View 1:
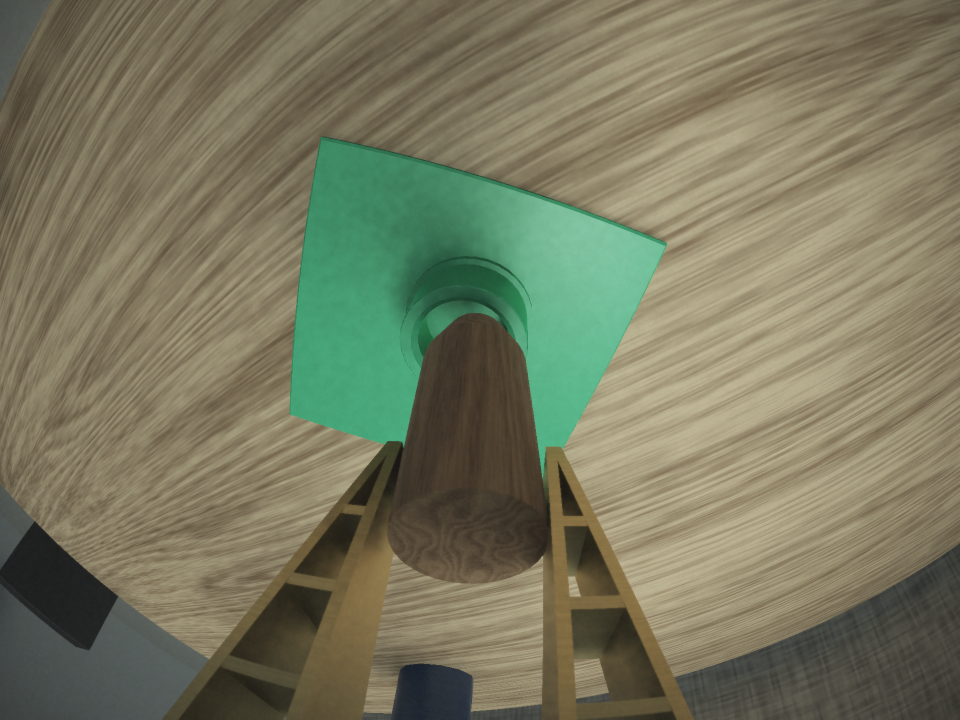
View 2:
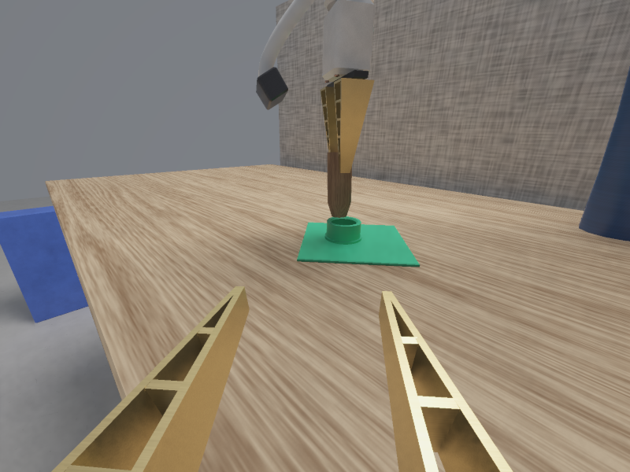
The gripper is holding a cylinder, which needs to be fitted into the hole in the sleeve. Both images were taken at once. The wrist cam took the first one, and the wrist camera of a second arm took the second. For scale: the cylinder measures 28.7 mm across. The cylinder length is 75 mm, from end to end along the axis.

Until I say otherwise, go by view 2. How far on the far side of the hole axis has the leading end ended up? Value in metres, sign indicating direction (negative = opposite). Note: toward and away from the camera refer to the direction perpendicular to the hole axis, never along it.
0.0026

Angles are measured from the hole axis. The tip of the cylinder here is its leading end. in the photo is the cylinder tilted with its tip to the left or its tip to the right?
right

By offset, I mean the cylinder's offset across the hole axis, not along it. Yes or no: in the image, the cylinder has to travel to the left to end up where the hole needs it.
No

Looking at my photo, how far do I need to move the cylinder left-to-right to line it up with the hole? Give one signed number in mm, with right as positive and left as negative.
+6.4 mm

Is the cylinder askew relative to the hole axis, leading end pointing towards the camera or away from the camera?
towards

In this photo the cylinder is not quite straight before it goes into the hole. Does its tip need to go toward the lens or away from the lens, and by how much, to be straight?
Away from the lens, 3°

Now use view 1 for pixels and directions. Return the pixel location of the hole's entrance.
(462, 345)

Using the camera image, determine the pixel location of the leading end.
(475, 340)

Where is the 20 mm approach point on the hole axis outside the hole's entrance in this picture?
(455, 380)

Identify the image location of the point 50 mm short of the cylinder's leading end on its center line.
(471, 449)

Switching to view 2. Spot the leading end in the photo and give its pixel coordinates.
(339, 215)

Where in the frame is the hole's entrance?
(344, 220)

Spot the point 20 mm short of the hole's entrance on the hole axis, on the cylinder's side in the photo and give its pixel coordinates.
(345, 205)

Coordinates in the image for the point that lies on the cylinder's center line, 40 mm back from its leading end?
(339, 183)

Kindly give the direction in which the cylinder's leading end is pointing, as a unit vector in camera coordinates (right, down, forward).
[0.02, 0.95, 0.31]

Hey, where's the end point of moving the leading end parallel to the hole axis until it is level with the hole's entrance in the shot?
(338, 219)

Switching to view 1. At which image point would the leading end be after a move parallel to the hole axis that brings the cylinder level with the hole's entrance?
(476, 332)

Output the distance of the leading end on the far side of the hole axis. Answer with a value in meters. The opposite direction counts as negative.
-0.0059

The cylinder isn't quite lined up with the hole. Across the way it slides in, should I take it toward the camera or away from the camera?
away
